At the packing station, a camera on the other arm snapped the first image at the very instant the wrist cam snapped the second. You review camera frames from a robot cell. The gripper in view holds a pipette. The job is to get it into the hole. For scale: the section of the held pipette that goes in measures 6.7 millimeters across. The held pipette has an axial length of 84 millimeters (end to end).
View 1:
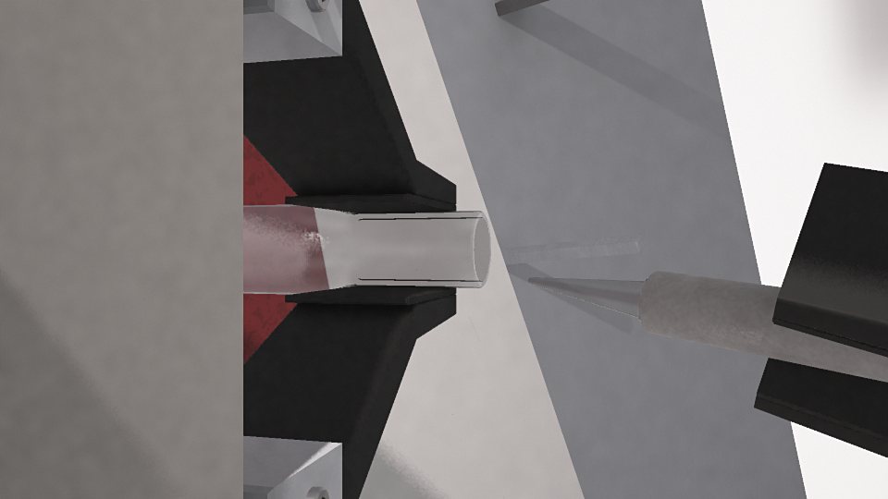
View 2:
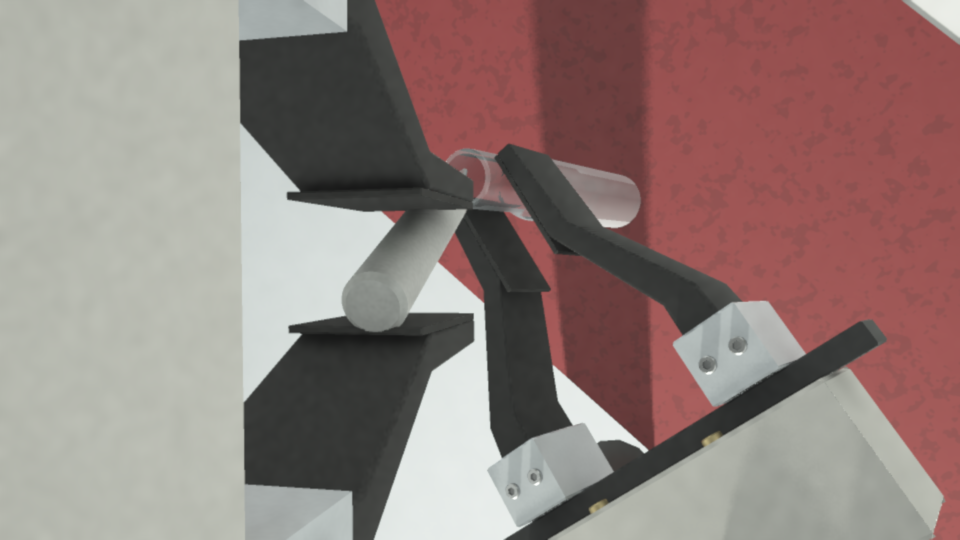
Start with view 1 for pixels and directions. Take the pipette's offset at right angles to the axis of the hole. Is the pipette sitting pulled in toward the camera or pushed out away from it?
Pulled in toward the camera, 3.7 mm.
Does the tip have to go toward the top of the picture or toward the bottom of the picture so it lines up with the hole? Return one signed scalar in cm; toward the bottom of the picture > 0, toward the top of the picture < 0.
-0.61
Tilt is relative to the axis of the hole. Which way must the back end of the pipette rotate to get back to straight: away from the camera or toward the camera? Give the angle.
Away from the camera, 30°
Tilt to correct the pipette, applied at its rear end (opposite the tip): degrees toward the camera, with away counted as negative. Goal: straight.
-30°
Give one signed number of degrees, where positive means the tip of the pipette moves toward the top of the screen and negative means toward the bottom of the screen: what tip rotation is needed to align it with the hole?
-6
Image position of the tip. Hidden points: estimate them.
(530, 280)
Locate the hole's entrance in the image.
(482, 249)
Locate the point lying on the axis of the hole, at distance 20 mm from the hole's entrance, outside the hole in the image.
(581, 249)
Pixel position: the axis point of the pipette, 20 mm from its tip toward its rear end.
(618, 295)
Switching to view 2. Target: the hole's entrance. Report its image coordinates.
(464, 178)
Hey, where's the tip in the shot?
(464, 171)
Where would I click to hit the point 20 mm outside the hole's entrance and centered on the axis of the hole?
(419, 171)
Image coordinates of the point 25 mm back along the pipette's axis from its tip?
(446, 198)
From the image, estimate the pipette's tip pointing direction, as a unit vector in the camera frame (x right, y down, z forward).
[0.15, -0.36, 0.92]
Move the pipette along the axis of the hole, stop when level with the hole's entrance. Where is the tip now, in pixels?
(487, 174)
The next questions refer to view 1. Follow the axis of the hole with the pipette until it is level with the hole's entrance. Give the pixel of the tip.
(477, 279)
